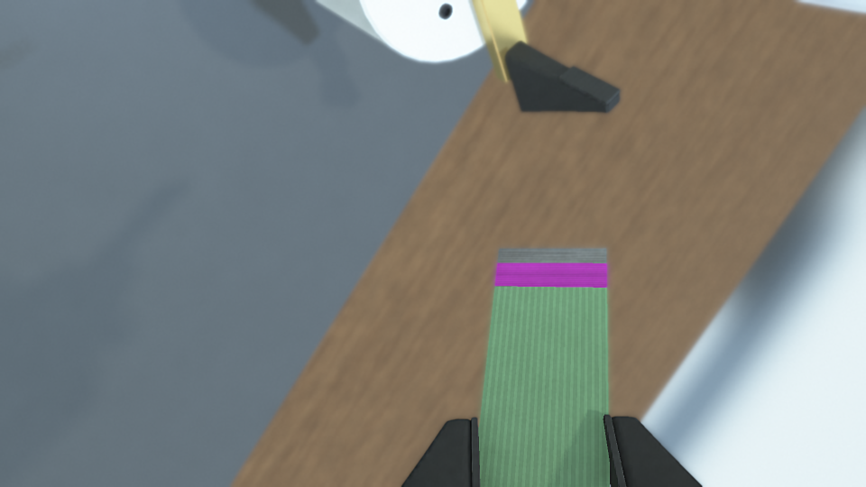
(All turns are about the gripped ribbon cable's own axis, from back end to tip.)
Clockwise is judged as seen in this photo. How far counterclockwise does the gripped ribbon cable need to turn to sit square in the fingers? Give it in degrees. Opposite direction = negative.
-8

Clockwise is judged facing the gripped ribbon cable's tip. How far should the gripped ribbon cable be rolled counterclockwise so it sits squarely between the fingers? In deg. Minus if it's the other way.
8

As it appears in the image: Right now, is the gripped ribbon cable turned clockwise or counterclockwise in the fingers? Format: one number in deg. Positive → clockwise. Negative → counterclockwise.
-8

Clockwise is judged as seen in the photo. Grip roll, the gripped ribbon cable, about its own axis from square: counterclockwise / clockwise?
counterclockwise
